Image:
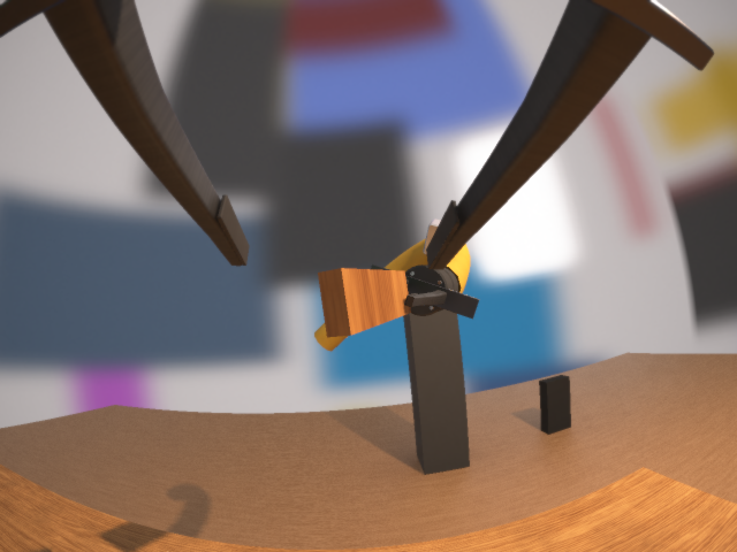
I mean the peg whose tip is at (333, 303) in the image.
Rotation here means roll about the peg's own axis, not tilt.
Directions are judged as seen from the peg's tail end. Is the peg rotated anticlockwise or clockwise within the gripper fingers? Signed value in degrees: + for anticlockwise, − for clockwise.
-27.0

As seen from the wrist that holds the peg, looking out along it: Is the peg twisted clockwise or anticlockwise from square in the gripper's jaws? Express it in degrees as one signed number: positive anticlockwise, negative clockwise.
-27.0

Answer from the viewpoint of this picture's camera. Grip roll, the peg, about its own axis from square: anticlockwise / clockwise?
anticlockwise

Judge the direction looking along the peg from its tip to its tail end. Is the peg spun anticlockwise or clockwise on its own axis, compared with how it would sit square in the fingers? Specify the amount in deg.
anticlockwise, 27.0 deg
